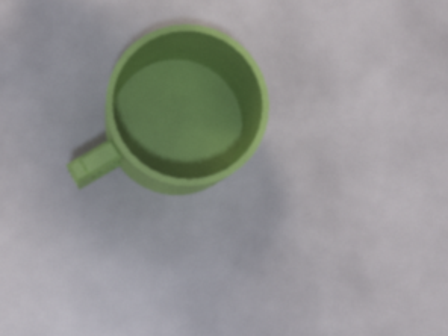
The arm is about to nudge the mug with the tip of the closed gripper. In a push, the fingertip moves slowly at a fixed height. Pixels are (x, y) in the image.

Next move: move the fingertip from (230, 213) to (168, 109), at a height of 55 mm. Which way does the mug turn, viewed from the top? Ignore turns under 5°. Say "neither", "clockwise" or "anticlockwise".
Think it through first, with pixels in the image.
In the image, it goes mostly up.
The center of mass is at (171, 121). Projected to the push's height, it's at (174, 115).
The push's line passes through the center of mass.
Pushing up, through the center of mass, slides it with almost no turn.
Answer: neither
